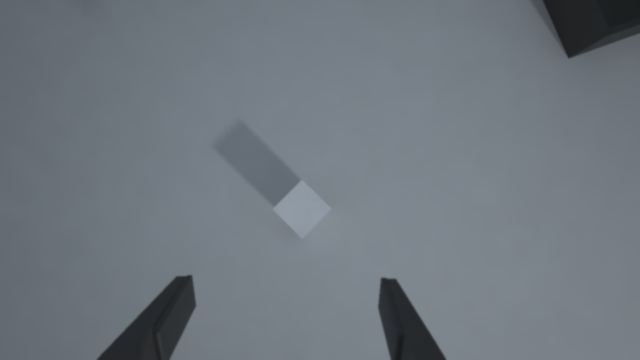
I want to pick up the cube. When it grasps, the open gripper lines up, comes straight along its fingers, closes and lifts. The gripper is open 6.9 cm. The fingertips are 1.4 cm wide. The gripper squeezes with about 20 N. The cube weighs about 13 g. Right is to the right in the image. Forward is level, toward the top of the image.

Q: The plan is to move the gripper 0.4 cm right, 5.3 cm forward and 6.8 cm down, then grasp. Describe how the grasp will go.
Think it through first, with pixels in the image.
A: Open fingertips: [246, 170] and [361, 171]
Their height above the table: 1.9 cm
Way in: clear.
The fingers overlap it by 0.9 cm from their tips.
They meet a corner or a slope.
That's too steep for friction to hold.
Answer: It slips out as the fingers close.
